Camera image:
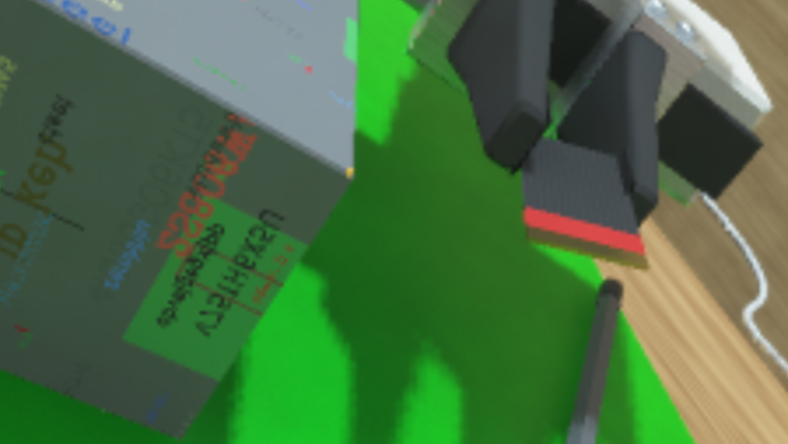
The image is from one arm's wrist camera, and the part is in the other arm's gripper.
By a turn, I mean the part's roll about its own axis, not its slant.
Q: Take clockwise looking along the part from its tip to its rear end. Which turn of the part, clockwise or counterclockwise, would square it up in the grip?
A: Clockwise
